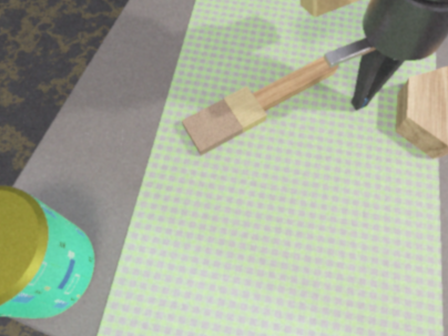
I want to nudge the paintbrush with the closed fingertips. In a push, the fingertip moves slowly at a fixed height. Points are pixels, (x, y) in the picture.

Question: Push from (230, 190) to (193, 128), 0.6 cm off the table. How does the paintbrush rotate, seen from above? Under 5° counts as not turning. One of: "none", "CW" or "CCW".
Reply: CW
